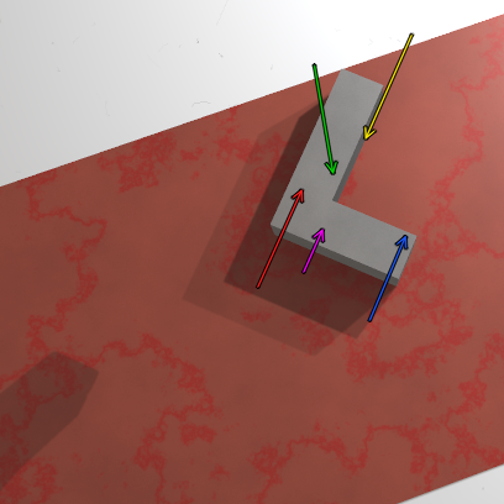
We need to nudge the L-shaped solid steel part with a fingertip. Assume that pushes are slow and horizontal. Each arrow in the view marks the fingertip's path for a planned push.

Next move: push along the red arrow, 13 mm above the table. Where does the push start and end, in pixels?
From (257, 287) to (301, 190)

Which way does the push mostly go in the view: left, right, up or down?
up

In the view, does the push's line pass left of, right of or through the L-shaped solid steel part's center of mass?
Left of it

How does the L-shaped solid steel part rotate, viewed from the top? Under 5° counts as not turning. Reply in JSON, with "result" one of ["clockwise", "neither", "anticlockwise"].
{"result": "clockwise"}
